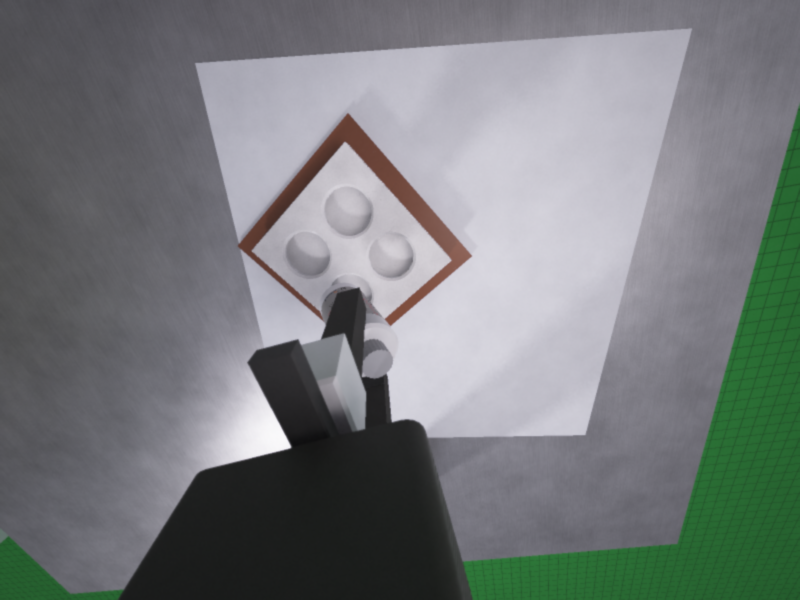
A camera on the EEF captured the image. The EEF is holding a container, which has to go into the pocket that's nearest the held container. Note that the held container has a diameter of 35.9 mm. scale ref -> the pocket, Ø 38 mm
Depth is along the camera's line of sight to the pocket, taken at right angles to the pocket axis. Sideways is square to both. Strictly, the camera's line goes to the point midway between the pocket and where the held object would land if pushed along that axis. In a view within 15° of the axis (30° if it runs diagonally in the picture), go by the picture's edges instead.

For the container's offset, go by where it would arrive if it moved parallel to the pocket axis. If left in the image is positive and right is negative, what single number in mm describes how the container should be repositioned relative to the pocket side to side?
-3.3 mm

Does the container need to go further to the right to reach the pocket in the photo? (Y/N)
Y

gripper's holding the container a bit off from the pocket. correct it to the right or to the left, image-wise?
to the right

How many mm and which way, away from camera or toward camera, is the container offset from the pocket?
3.1 mm toward the camera.

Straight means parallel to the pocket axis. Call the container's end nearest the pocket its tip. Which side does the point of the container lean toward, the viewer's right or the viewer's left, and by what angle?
The viewer's left, 22°
